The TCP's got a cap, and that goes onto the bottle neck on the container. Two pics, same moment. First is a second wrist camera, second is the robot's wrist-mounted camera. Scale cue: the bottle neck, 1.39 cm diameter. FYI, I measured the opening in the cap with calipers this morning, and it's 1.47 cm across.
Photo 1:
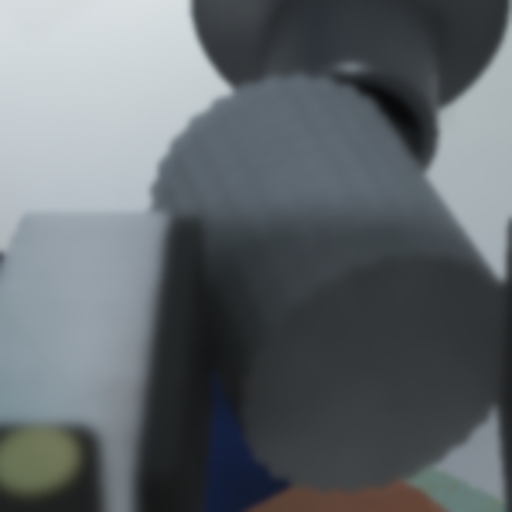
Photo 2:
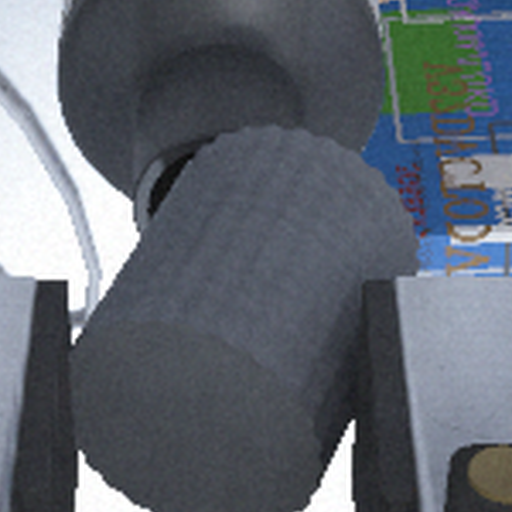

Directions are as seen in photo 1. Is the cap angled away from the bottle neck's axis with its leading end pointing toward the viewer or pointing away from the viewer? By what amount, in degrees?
5° away

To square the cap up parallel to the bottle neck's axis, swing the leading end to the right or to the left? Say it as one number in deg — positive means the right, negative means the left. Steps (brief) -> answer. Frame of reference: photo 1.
Leading end at (274, 187)
20 mm back along its center line: (368, 350)
If it were straight, that would be at (263, 380)
The difference has a component of 104.7 px to the right
At about 15.04 px/mm, that's 104.7 / 15.04 = 7.0 mm
Its back end leans asin(7.0 / 20) = 20° that way, so its leading end points to the left
Answer: 20

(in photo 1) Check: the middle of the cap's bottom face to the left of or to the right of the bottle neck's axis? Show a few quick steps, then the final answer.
Leading end at (274, 187), bottle neck at (350, 139)
Gap along the axis ≈ 4.7 mm
Pushed straight on, it lands at (276, 148)
Its miss has a component of 73.1 px to the left
Scale that way ≈ 12.9 px/mm
Offset = 73.1 / 12.9 = 5.7 mm
Answer: Left

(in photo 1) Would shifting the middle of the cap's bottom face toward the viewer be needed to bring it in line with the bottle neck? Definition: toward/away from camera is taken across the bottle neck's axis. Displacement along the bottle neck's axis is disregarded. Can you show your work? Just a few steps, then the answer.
Photo 1: leading end at (274, 187), bottle neck at (350, 139)
Photo 2: leading end at (296, 235), bottle neck at (220, 210)
Let g be the gap along the axis, d the offset away from photo 1's camera, and s the offset to the right in photo 1
s ≈ -5.7 mm
In photo 1 it looks 3.6 mm out along the axis: 0.62 g + 0.78 d + 0.03 s = 3.6
In photo 2 it looks 1.9 mm out along the axis: 0.56 g - 0.83 d - 0.03 s = 1.9
Solving: g = 4.7 mm, d = 1.1 mm
Answer: Yes
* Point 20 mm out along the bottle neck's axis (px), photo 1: (349, 321)
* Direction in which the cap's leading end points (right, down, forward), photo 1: [-0.35, -0.48, 0.81]
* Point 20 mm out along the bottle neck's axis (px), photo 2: (220, 369)
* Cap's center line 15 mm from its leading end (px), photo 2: (226, 360)
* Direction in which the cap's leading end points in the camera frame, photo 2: [0.36, -0.68, 0.64]
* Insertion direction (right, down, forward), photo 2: [0.01, -0.67, 0.74]
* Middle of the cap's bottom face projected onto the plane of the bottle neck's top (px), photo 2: (294, 200)

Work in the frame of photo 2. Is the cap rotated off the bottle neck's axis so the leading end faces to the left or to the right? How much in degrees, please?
21° right

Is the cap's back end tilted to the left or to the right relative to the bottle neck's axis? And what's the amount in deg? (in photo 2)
21° left

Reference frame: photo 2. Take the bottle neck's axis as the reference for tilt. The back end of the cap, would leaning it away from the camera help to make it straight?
No

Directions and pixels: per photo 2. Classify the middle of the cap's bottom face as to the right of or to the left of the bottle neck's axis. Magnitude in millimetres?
5.7 mm right
